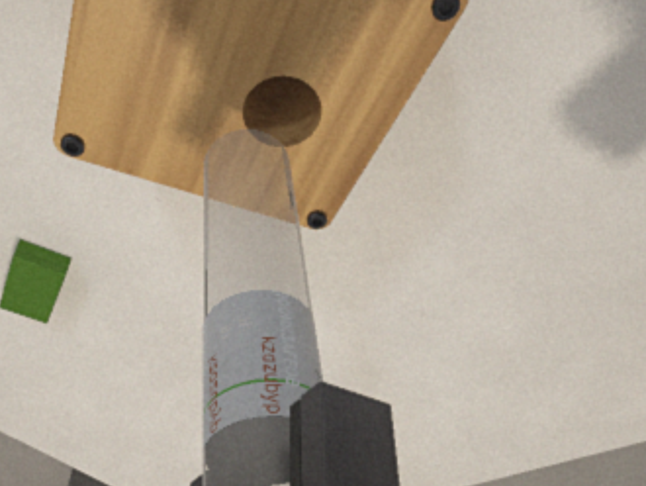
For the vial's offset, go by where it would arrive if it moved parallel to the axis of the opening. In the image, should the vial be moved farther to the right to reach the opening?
Yes

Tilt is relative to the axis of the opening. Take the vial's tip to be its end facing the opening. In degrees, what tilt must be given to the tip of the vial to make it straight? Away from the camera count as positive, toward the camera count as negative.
-4°

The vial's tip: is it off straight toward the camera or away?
Away, by 4°.

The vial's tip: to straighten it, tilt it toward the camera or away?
Toward, by 4°.

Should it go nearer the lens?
No

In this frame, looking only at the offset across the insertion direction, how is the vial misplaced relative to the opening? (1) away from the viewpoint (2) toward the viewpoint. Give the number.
2

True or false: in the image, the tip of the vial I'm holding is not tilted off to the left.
False

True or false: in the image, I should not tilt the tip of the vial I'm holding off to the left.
True
